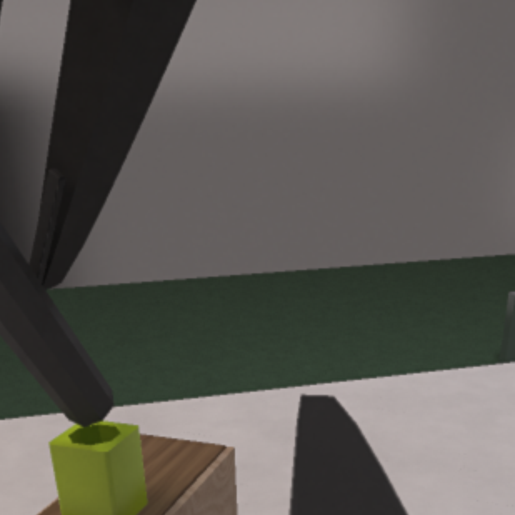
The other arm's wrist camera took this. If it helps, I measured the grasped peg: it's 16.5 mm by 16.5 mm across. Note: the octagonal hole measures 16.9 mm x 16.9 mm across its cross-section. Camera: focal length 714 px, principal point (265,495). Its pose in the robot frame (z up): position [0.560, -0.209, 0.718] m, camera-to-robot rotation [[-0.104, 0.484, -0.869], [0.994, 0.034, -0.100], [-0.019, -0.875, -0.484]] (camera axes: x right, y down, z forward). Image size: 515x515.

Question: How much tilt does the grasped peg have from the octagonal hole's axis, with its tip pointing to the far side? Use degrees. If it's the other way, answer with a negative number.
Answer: 30
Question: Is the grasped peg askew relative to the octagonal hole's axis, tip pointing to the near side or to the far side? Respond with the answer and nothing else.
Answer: far side
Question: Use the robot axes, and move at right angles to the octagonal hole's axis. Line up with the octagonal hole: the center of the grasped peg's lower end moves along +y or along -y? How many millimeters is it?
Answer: 0.0 mm
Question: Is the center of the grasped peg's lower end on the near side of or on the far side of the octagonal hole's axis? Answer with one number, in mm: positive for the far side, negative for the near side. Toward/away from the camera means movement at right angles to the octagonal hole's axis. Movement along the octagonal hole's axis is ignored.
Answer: 0.1
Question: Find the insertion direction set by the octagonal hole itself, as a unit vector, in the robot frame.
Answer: [0.00, 0.00, -1.00]
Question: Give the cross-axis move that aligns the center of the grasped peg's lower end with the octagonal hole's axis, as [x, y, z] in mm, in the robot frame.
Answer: [0.1, 0.0, 0.0]
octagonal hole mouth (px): (94,434)
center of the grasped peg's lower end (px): (90,405)
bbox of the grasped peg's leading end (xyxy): [67, 384, 114, 426]
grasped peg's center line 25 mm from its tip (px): (57,359)
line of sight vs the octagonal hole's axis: 67°
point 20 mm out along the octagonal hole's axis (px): (86,379)
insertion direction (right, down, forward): [0.02, 0.87, 0.48]
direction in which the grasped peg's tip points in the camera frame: [0.20, 0.46, 0.87]
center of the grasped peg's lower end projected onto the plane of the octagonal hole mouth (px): (94,434)
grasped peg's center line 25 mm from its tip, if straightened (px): (79,332)
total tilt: 35°
